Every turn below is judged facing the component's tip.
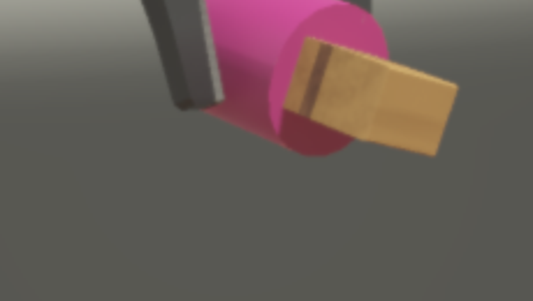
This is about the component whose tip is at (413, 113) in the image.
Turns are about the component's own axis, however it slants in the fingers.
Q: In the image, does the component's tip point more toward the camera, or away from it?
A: toward
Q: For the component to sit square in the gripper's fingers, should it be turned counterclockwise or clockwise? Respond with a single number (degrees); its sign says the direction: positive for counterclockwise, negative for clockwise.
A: 16
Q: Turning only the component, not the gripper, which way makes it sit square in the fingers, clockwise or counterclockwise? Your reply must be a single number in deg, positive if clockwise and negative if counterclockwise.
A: -16
